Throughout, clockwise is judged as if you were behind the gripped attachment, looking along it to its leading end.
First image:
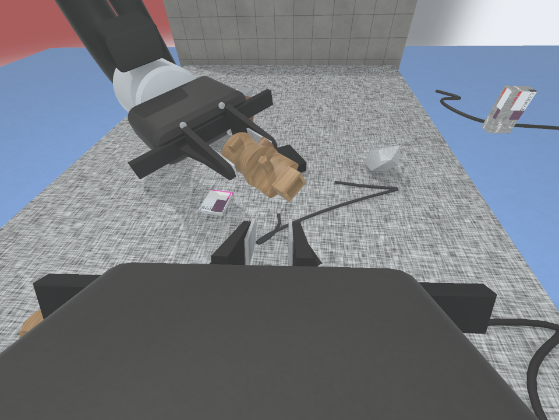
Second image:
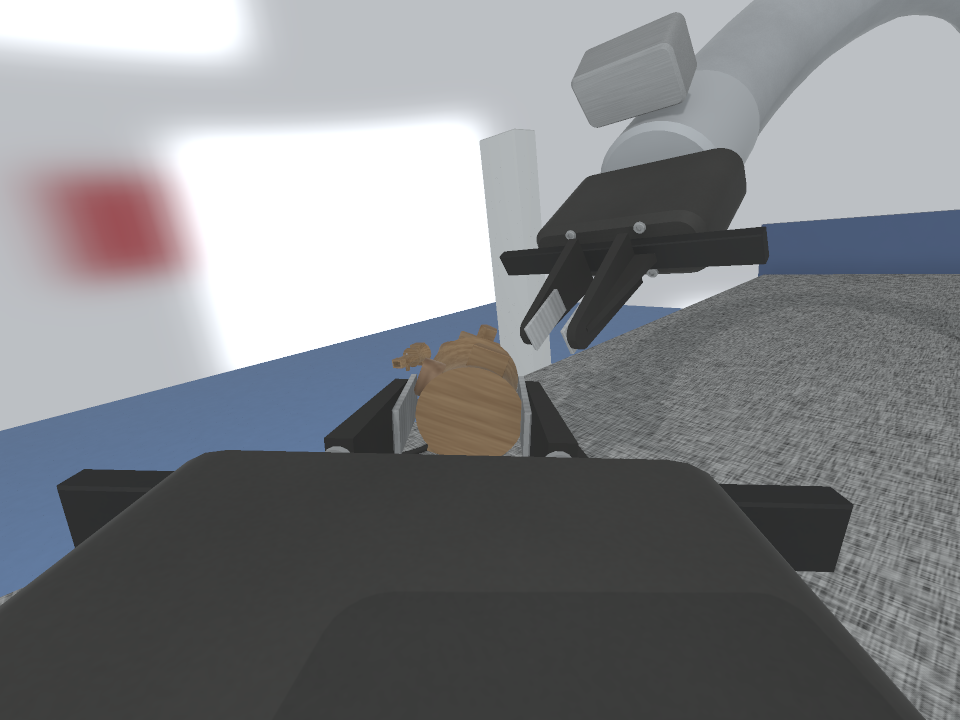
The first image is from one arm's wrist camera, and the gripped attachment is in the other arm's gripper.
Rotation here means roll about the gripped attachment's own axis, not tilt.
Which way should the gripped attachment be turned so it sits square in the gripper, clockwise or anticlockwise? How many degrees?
Anticlockwise, 19 degrees

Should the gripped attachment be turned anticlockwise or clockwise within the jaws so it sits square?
Anticlockwise
